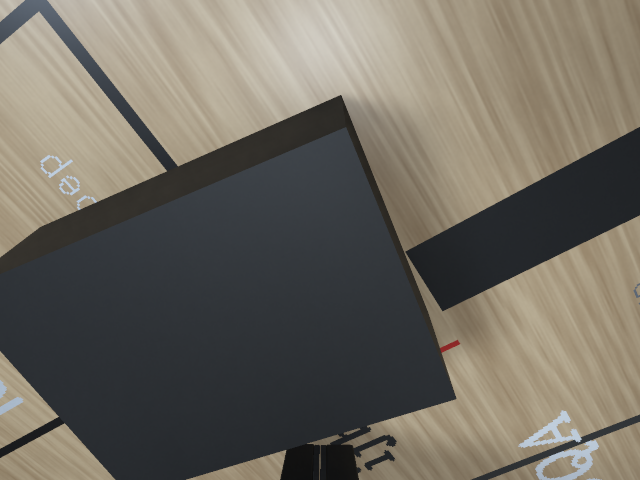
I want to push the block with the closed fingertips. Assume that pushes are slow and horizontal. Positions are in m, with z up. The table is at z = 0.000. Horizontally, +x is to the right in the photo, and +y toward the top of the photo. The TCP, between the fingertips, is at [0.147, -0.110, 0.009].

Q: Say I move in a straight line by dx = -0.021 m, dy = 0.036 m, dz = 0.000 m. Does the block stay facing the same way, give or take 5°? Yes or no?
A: No
